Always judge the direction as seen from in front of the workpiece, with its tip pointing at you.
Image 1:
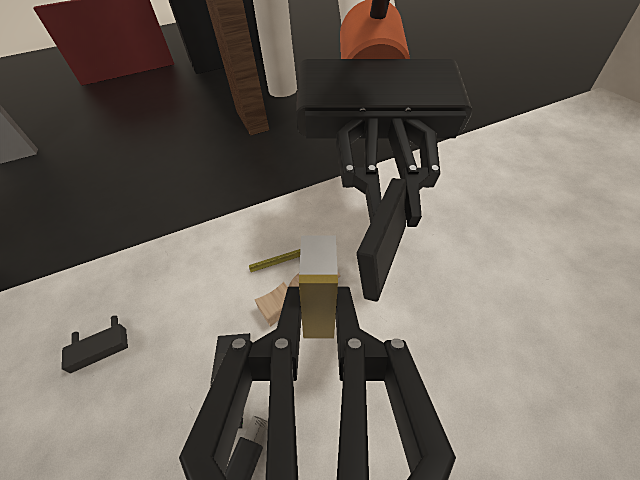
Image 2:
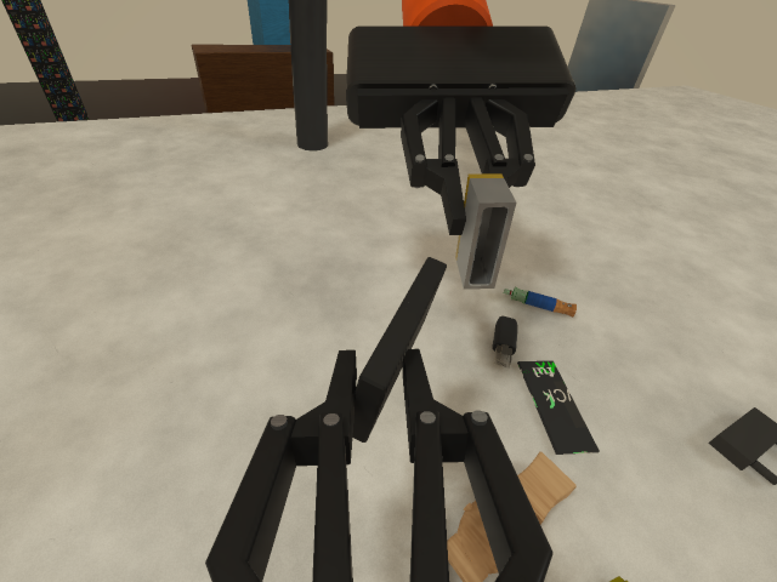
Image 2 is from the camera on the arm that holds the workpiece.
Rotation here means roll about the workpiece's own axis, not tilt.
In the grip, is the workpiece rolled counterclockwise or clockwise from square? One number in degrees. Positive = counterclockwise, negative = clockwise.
12
